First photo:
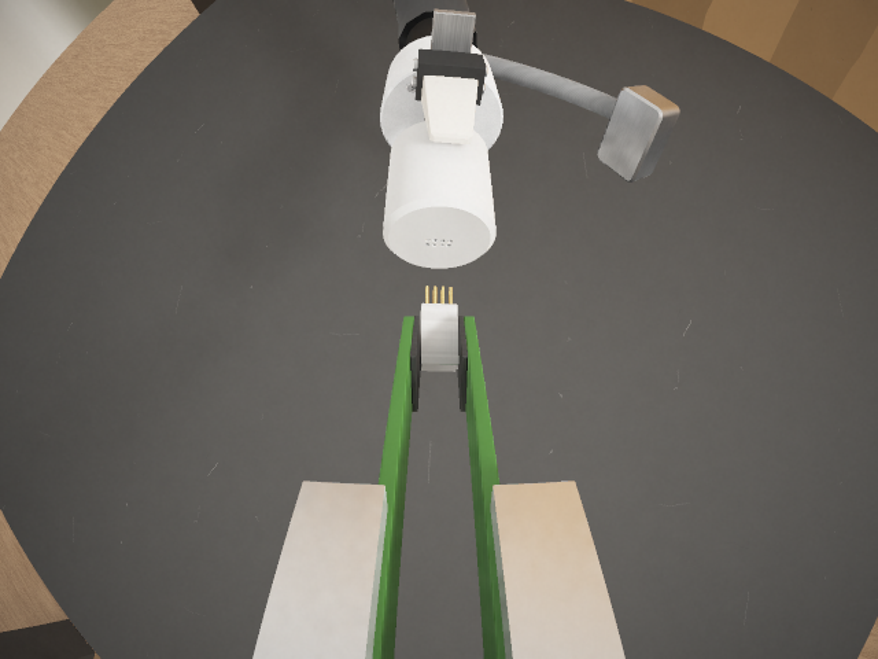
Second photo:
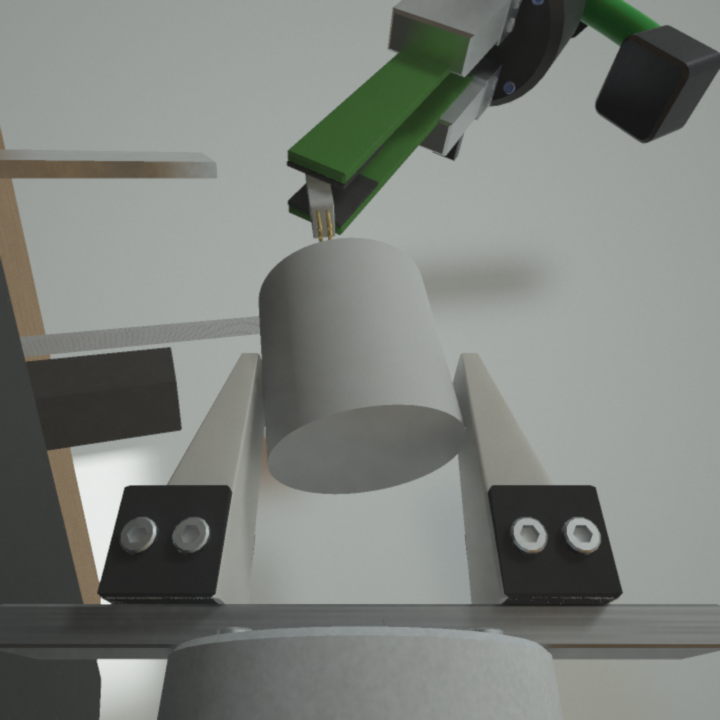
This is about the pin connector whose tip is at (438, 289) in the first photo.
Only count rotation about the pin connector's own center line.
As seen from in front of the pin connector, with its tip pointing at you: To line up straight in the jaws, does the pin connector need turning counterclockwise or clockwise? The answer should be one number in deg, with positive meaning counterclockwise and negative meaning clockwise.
-5.3
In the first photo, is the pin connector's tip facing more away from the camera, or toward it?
away
